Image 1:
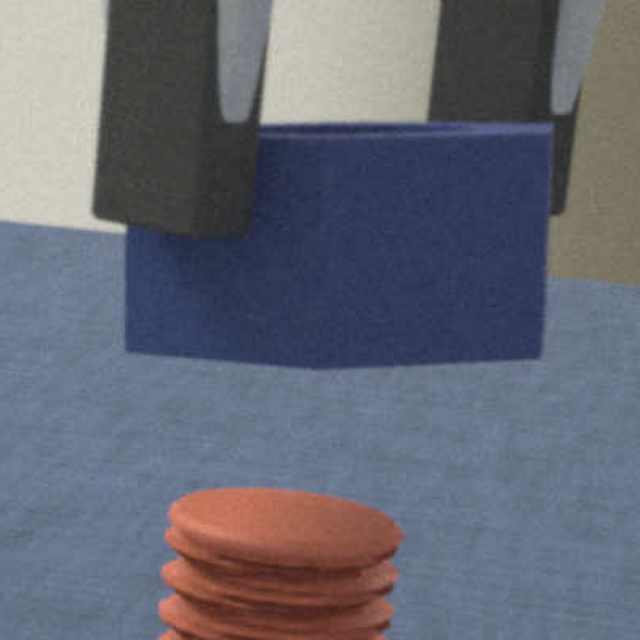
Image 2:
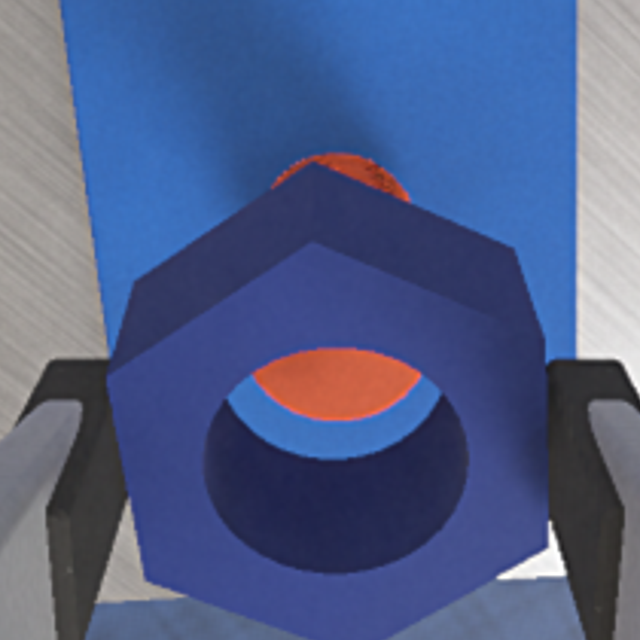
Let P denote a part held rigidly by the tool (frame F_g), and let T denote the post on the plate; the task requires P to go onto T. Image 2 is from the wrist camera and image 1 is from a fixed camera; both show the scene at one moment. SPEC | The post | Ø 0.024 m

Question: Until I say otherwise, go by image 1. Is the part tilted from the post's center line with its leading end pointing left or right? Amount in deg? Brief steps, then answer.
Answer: Leading end at (339, 343)
20 mm back along its center line: (344, 133)
If it were straight, that would be at (362, 134)
The difference has a component of 18.3 px left
At about 10.64 px/mm, that's 18.3 / 10.64 = 1.7 mm
Its tail end leans asin(1.7 / 20) = 5° that way, so its leading end points right
So: 5 degrees right
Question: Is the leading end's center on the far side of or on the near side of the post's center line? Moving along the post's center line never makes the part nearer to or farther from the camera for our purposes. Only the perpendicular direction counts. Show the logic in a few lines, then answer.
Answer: Image 1: leading end at (339, 343), post at (285, 514)
Image 2: leading end at (333, 360), post at (336, 334)
Let g be the gap along the axis, d the offset away from image 1's camera, and s the offset to the right in image 1
s ≈ 3.4 mm
In image 1 it looks 17.0 mm out along the axis: 0.97 g + 0.23 d = 17.0
In image 2 it looks -0.4 mm across the axis (right is positive): -0.77 d - 0.64 s = -0.4
Solving: g = 18.1 mm, d = -2.3 mm
So: near side
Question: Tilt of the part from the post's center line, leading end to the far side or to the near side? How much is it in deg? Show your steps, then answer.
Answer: Leading end at (339, 343)
20 mm back along its center line: (344, 133)
If it were straight, that would be at (362, 134)
The difference has a component of 1.1 px to the far side
At about 0.99 px/mm, that's 1.1 / 0.99 = 1.1 mm
Its tail end leans asin(1.1 / 20) = 3° that way, so its leading end points to the near side
So: 3 degrees to the near side
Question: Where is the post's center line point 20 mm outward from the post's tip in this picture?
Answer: (306, 315)
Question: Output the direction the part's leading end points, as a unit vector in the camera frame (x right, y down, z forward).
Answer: [0.01, 0.98, 0.21]
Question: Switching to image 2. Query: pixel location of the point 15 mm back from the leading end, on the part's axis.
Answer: (335, 435)
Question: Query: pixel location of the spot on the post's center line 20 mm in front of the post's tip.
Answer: (337, 404)
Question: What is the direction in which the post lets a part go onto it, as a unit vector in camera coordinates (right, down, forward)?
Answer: [0.00, -0.36, 0.93]
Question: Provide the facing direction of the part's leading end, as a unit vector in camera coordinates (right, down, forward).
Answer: [-0.01, -0.45, 0.89]
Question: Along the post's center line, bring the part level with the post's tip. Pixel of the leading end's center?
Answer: (333, 302)
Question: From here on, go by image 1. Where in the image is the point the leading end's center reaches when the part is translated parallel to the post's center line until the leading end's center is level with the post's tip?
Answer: (319, 522)
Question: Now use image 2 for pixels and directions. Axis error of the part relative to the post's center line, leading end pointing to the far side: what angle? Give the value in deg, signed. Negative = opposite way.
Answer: -6
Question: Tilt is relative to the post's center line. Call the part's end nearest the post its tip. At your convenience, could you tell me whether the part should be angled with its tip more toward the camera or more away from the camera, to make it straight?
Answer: Away
